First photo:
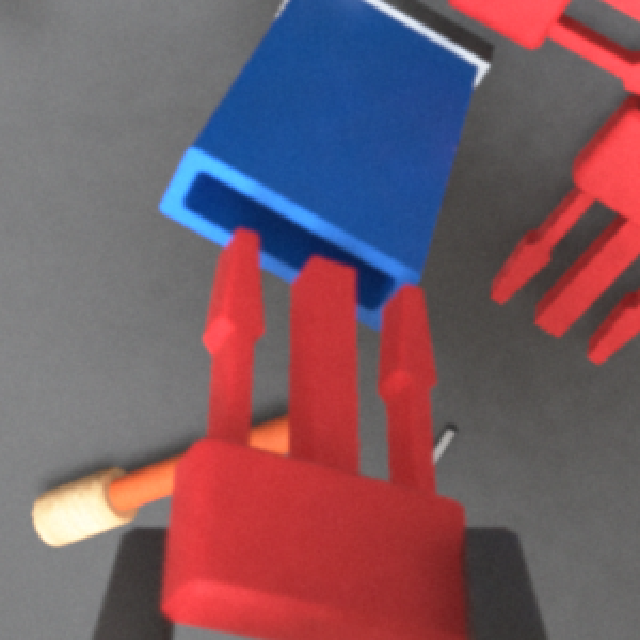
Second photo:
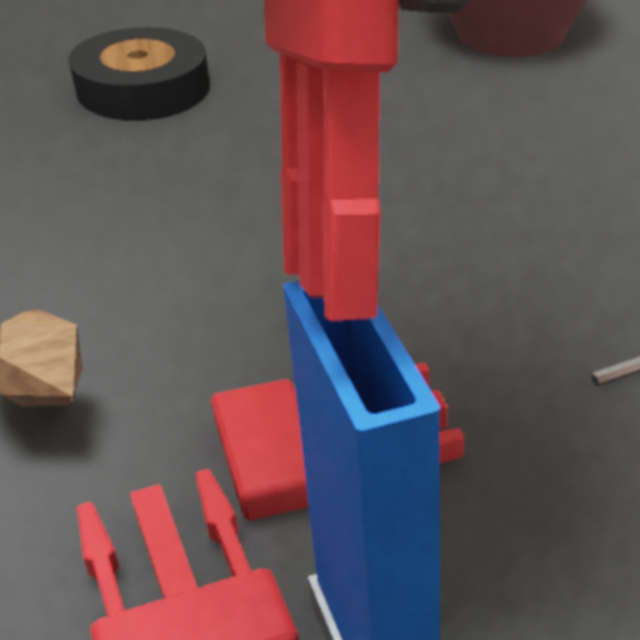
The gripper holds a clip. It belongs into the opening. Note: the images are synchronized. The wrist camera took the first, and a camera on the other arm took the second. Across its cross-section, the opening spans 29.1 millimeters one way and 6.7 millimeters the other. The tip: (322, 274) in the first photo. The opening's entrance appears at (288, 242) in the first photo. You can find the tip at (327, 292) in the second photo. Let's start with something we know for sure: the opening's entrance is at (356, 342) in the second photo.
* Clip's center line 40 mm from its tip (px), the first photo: (323, 572)
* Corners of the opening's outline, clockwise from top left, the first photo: (198, 167), (399, 279), (374, 314), (179, 205)
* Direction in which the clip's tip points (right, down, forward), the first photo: [0.00, -0.79, 0.62]
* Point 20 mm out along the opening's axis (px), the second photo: (348, 214)
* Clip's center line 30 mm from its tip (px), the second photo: (326, 56)
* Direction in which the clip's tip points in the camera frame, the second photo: [-0.05, 0.92, 0.38]
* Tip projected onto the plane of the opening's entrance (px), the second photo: (330, 324)
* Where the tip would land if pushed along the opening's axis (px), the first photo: (331, 251)
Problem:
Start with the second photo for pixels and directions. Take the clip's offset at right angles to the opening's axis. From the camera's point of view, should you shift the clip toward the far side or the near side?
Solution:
The near side
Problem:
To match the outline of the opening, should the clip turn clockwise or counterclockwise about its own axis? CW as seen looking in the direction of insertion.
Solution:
Counterclockwise
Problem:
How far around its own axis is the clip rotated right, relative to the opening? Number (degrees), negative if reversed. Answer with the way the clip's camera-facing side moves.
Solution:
-2
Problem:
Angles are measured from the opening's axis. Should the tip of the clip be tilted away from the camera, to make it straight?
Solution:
Yes
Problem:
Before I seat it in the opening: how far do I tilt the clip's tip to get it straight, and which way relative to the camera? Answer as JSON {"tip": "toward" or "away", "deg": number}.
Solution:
{"tip": "away", "deg": 21}
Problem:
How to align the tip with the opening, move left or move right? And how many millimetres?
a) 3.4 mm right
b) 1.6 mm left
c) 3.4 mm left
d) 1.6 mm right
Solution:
a
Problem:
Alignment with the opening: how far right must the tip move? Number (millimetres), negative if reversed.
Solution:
+3.4
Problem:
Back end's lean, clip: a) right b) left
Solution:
a
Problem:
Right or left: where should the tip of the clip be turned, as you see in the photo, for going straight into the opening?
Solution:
right
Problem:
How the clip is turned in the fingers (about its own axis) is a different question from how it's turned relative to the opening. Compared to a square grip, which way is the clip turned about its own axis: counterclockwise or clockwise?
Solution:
Clockwise
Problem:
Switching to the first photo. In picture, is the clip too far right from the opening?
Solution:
Yes
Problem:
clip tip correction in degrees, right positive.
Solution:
17
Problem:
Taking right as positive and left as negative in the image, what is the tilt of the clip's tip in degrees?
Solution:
-17°
